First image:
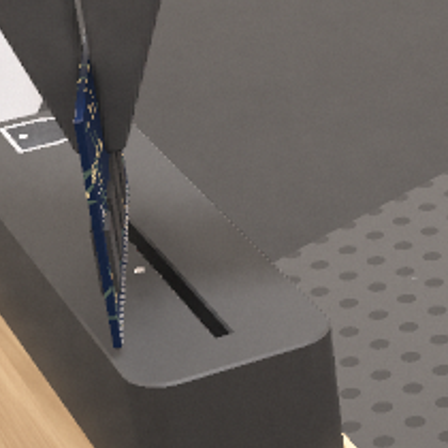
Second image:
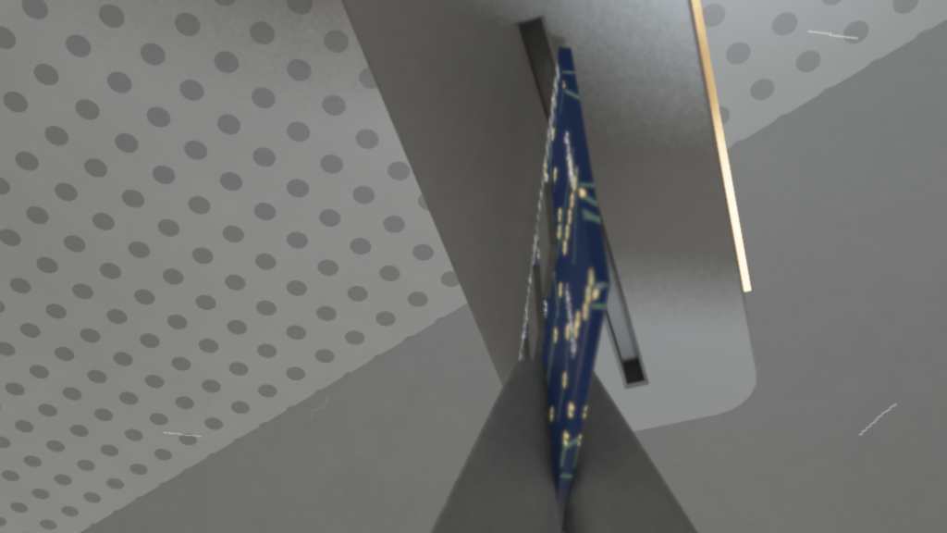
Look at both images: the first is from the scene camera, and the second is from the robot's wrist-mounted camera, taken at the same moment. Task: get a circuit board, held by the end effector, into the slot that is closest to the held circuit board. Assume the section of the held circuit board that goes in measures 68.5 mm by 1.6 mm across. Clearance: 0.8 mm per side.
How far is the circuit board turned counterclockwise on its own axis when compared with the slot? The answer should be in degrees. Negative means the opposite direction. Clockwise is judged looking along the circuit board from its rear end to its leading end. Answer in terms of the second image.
-20.9

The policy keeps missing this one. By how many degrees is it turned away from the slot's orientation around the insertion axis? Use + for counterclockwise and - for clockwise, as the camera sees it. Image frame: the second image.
-20.9°

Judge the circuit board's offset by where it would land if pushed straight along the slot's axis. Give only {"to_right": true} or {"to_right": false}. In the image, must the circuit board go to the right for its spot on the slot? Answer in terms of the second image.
{"to_right": true}

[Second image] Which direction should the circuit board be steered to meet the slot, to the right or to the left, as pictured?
It should be steered to the right.

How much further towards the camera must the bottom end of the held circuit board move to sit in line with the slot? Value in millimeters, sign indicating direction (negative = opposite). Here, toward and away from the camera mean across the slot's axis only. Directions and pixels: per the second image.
1.7

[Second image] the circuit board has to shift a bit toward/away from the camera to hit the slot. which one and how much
toward, 1.7 mm
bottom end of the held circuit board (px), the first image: (122, 267)
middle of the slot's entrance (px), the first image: (161, 265)
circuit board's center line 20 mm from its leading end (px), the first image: (107, 180)
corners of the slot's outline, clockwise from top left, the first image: (100, 205), (113, 202), (231, 332), (216, 336)
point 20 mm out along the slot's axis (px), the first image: (148, 178)
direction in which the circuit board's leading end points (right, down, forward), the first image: [0.04, 0.84, 0.54]
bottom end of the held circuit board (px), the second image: (537, 253)
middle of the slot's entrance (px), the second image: (590, 229)
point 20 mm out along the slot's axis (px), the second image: (604, 318)
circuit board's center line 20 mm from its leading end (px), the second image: (545, 345)
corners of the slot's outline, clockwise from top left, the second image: (517, 26), (541, 19), (645, 382), (627, 386)
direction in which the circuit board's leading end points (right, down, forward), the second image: [0.00, -0.63, 0.78]
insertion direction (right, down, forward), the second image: [0.00, -0.63, 0.78]
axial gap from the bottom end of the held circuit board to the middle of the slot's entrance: 2.1 mm
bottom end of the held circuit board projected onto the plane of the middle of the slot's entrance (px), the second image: (537, 245)
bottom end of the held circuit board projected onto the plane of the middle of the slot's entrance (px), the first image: (124, 276)

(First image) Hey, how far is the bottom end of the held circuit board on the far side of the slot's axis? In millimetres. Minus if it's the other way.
-2.7

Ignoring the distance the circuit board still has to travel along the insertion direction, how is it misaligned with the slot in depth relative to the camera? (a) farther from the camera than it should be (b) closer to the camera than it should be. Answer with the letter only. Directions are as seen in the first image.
b
